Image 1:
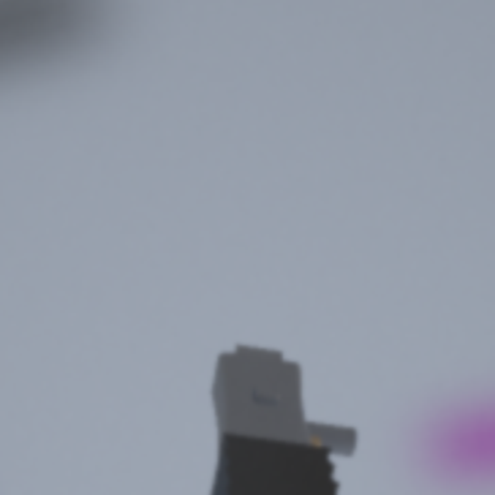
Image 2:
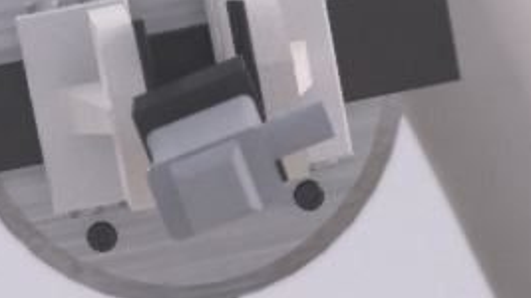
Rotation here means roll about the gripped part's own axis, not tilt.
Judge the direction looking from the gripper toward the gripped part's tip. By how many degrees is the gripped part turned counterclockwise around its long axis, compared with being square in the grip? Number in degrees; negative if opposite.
-11
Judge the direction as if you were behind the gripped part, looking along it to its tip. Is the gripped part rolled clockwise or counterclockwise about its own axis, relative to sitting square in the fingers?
clockwise
